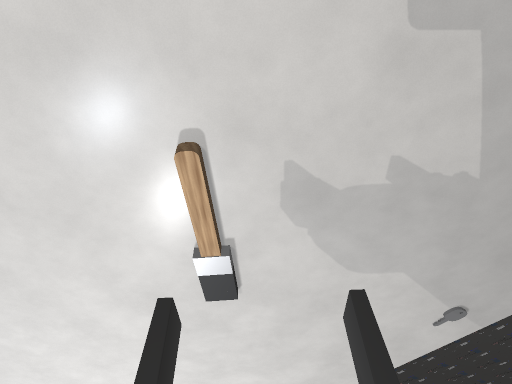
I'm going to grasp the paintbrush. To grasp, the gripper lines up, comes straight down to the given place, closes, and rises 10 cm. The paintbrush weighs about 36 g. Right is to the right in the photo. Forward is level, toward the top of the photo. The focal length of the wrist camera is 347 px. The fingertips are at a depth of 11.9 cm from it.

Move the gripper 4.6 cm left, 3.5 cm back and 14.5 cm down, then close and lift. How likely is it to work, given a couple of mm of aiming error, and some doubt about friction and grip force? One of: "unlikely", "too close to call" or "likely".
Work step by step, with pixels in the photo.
Open fingertips: [150, 159] and [230, 156]
Their height above the table: 0.6 cm
Way in: clear.
The fingers overlap it by 0.6 cm from their tips.
Width at the pads: 1.8 cm
Once gripped, the pads press on it head-on.
Weight: about 36 g
Center of mass: [210, 245], 9.6 cm horizontally from the middle of where it's gripped
The pads can hold that.
Answer: likely
